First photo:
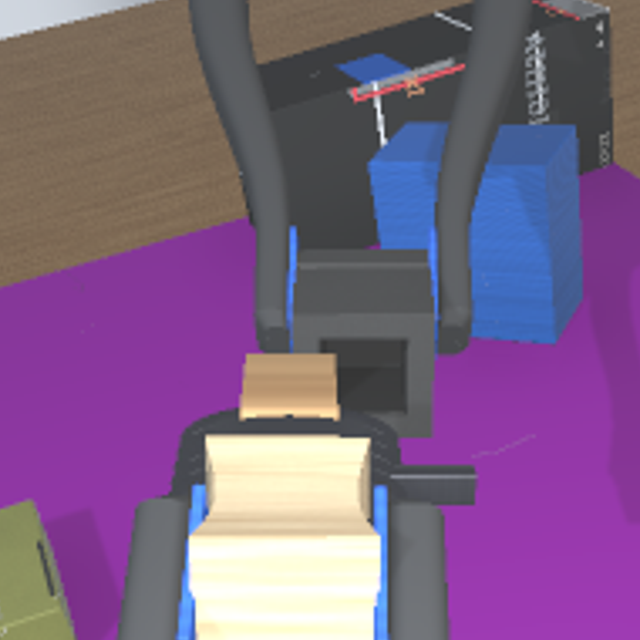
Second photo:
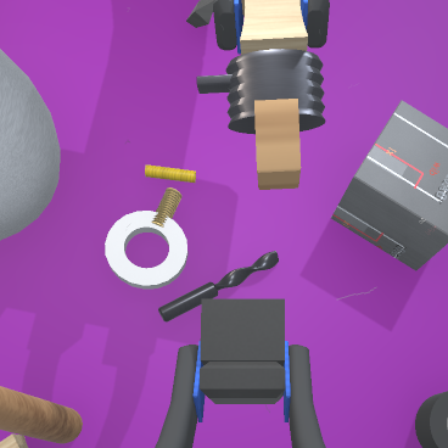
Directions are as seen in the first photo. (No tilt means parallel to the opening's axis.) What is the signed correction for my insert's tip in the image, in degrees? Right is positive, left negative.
2°
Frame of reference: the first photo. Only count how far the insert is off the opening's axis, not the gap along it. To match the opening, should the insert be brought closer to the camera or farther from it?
Farther
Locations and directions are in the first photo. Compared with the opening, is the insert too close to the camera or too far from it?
Too close
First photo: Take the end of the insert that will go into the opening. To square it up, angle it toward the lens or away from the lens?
Toward the lens
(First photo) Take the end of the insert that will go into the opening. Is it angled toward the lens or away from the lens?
Away from the lens
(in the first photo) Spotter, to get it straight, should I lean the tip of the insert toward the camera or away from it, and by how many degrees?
Toward the camera, 8°
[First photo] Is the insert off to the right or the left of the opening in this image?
The left
